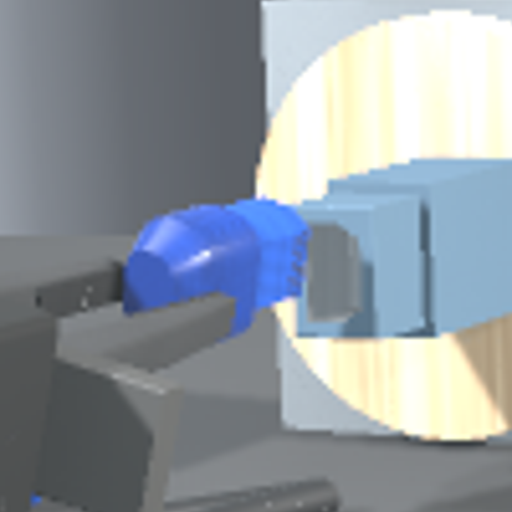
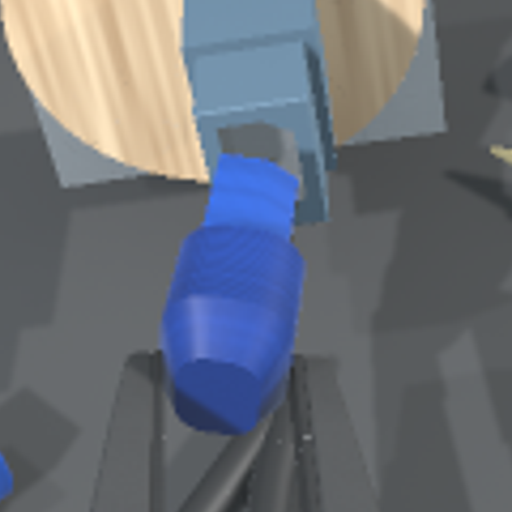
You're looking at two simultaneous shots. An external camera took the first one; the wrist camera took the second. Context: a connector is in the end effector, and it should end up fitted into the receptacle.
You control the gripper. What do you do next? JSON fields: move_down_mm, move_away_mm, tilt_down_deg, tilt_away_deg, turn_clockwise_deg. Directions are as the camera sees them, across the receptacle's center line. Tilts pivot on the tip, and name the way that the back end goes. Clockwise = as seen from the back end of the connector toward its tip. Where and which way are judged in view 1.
{"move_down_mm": 5.7, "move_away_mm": 1.3, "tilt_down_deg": -1, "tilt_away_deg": -10, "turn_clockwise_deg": -14}
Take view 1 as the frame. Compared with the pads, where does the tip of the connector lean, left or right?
Right
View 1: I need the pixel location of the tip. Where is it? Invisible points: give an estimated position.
(282, 252)
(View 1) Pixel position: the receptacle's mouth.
(333, 273)
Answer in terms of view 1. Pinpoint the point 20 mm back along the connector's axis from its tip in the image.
(204, 275)
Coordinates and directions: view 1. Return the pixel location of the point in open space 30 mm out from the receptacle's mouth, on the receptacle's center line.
(242, 300)
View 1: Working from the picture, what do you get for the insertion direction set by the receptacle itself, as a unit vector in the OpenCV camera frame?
[0.46, -0.25, 0.85]
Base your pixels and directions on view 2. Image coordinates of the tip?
(256, 204)
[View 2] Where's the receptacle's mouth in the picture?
(263, 170)
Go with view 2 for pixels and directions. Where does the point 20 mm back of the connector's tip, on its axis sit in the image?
(234, 312)
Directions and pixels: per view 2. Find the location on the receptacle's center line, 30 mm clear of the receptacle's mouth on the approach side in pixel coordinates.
(267, 305)
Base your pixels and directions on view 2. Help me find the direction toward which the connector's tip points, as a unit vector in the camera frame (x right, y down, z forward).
[0.18, -0.74, 0.65]
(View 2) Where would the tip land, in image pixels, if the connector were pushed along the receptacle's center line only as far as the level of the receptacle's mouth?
(254, 138)
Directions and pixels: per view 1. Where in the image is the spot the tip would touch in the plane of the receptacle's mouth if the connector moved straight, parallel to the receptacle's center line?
(330, 239)
